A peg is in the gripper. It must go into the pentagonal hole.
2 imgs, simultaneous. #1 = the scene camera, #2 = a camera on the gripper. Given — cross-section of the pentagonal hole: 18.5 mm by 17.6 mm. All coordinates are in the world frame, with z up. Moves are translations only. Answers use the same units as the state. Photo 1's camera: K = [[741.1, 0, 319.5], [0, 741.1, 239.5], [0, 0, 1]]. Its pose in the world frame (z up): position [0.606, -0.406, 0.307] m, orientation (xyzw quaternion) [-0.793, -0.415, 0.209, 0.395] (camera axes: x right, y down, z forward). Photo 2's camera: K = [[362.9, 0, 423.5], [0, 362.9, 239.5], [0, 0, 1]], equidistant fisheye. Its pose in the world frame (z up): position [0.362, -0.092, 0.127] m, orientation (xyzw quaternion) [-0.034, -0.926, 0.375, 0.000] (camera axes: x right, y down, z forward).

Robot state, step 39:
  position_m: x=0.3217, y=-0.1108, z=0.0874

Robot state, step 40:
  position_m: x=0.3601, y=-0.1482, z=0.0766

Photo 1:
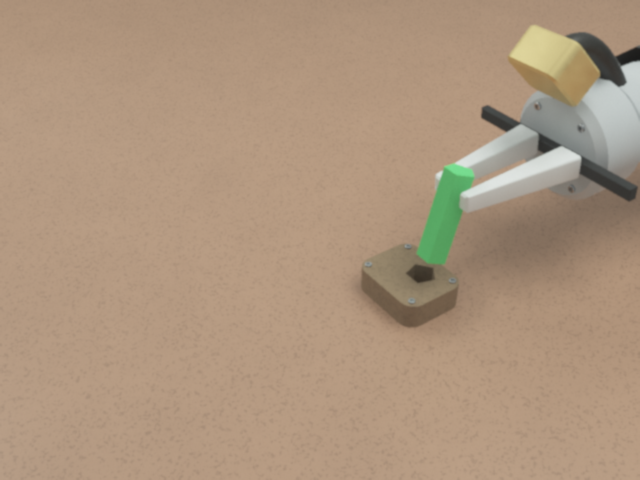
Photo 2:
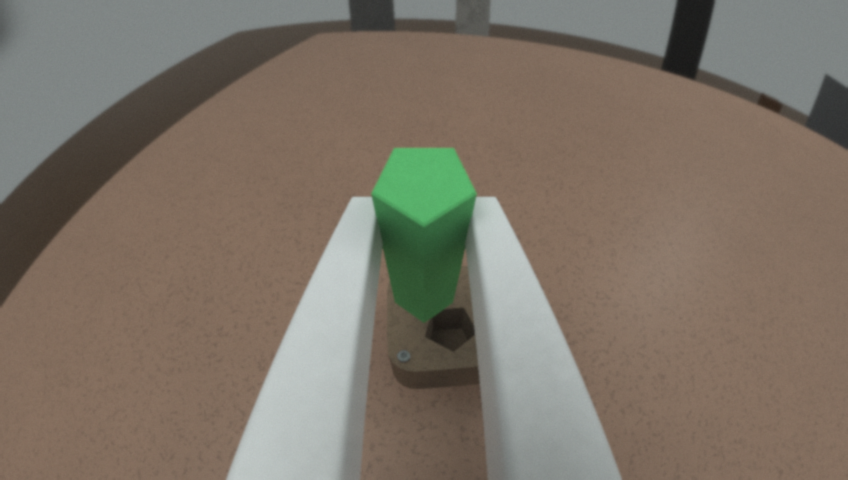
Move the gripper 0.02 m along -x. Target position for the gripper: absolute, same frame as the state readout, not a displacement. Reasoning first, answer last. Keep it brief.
Now at x=0.3601, y=-0.1482, z=0.0766
Move by x=-0.0200, y=0.0000, z=0.0000
x: 0.3601 - 0.0200 = 0.3401
y: -0.1482 + 0.0000 = -0.1482
z: 0.0766 + 0.0000 = 0.0766
=> x=0.3401, y=-0.1482, z=0.0766

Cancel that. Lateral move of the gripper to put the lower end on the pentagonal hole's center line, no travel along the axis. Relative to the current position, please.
x=-0.0087, y=0.0016, z=0.0000

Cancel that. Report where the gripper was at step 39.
x=0.3217, y=-0.1108, z=0.0874

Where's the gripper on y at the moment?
-0.1482 m
